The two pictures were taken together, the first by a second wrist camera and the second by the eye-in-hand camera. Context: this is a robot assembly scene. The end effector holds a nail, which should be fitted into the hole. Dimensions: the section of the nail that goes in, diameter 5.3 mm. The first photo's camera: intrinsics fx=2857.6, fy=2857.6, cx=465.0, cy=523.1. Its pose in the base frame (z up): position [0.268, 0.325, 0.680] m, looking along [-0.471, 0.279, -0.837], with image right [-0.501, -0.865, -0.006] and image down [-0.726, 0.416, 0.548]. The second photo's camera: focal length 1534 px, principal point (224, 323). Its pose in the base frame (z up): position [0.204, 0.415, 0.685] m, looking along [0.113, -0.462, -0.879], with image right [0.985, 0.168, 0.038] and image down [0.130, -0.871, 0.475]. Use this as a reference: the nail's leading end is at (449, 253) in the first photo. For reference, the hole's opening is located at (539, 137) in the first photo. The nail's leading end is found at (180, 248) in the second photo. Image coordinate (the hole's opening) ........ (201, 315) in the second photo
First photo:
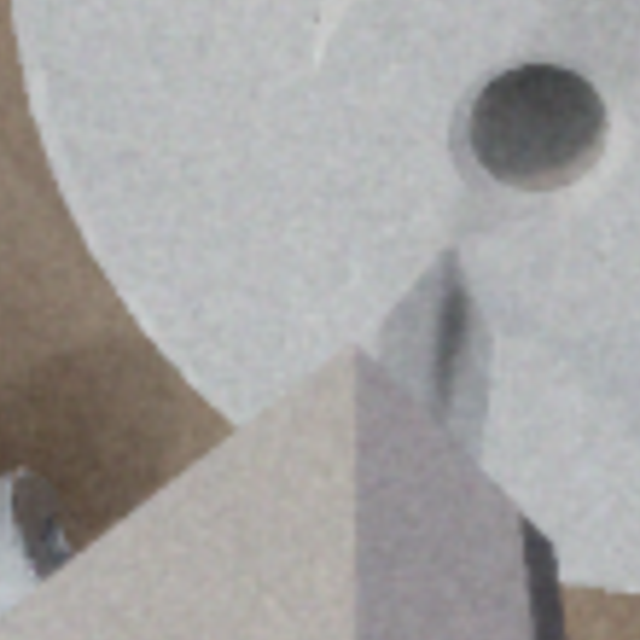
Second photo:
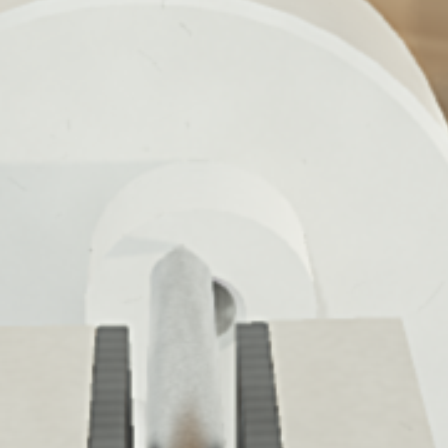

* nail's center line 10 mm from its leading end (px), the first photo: (431, 372)
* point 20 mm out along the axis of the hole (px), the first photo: (547, 358)
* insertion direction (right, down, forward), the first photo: [0.01, -0.55, 0.84]
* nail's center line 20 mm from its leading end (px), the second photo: (182, 339)
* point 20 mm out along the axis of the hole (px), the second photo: (207, 433)
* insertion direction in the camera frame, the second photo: [-0.04, -0.47, 0.88]
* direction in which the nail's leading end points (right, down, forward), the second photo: [-0.03, -0.40, 0.92]
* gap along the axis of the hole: 0.2 mm
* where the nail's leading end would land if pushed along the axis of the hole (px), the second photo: (180, 247)
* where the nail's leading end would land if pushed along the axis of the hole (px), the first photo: (449, 251)
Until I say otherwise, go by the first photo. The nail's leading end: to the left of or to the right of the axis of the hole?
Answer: left
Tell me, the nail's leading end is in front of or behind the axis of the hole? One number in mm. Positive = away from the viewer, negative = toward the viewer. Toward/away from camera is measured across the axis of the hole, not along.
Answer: 5.8
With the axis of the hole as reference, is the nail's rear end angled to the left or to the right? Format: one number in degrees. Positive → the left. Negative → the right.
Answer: 4
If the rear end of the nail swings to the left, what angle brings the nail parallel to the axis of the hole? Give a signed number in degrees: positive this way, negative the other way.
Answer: -4
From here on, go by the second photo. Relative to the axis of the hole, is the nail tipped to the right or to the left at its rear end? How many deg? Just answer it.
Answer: 0°
